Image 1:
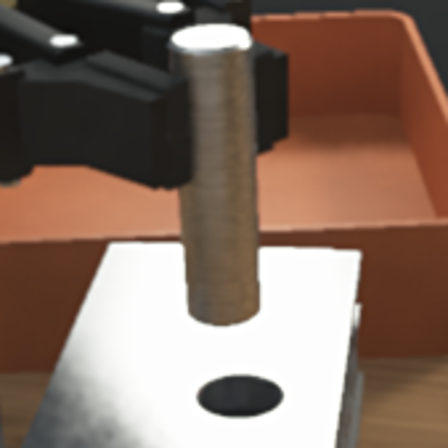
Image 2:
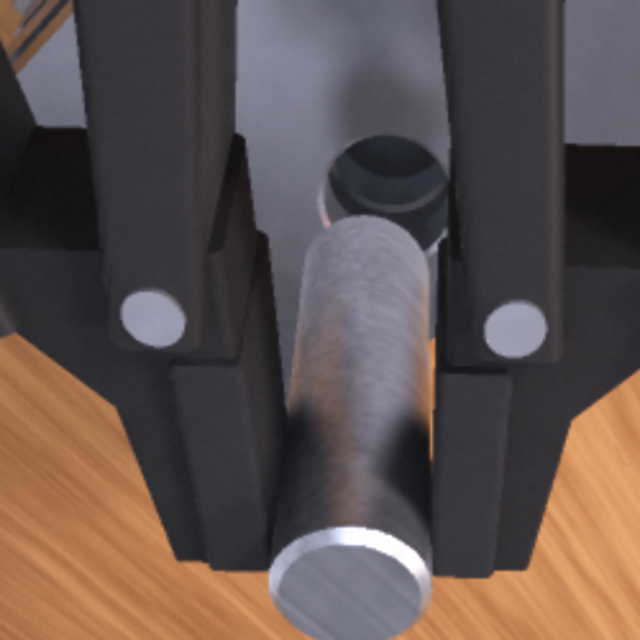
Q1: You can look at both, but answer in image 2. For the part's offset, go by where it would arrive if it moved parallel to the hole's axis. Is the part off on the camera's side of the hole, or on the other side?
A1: the camera's side
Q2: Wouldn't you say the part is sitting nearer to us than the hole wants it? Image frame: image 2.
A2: Yes
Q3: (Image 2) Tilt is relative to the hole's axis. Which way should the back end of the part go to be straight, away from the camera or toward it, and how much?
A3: Away from the camera, 3 degrees.
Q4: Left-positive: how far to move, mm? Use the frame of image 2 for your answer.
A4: -2 mm
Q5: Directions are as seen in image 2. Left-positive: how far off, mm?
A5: 2 mm
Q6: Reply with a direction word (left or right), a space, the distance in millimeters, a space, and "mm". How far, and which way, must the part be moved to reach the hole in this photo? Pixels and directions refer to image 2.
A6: right 2 mm
